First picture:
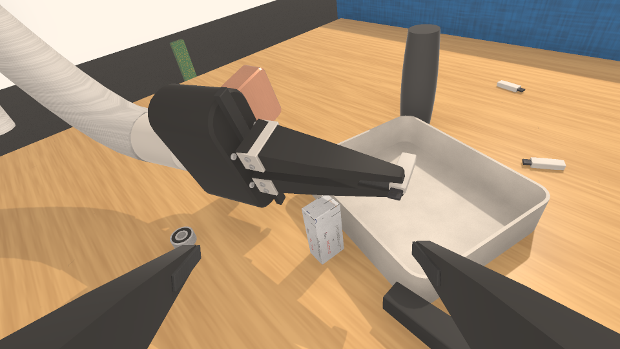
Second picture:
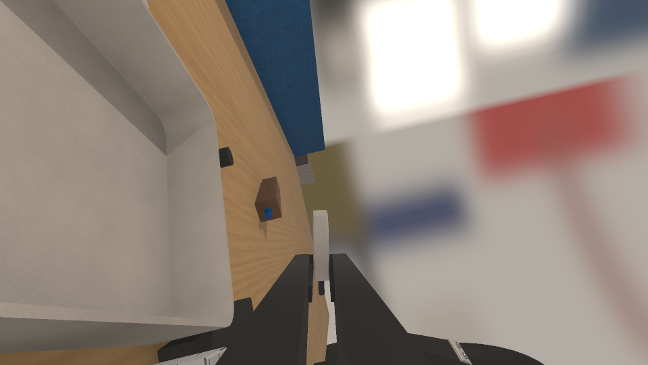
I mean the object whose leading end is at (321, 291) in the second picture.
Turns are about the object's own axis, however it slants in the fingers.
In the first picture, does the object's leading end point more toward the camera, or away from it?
toward
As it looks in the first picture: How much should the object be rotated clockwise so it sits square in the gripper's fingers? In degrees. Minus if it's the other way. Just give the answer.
-2
